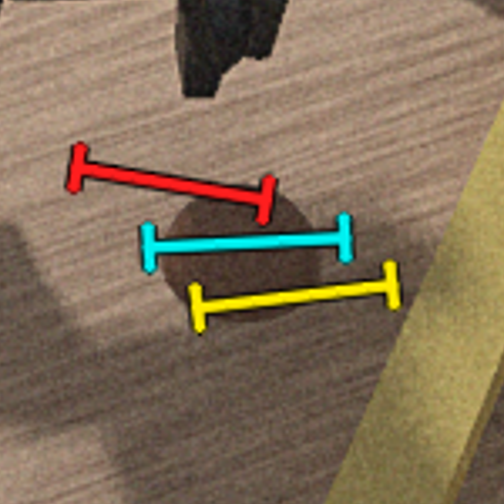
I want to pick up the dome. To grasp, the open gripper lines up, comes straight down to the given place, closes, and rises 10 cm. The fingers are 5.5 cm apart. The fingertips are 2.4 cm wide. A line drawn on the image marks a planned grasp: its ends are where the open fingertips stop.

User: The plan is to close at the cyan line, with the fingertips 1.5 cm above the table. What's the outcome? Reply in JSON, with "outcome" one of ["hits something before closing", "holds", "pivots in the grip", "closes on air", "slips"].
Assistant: {"outcome": "slips"}
